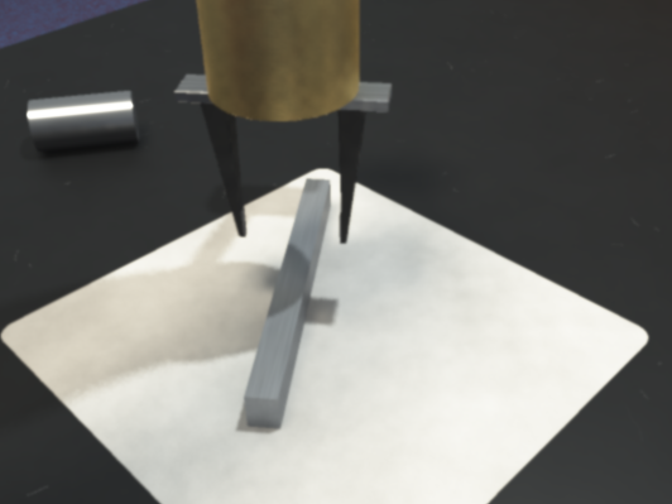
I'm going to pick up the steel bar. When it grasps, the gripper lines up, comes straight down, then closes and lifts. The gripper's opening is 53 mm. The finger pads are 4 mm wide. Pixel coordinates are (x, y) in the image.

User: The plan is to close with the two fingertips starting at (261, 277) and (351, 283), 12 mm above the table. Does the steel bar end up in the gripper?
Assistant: Yes.
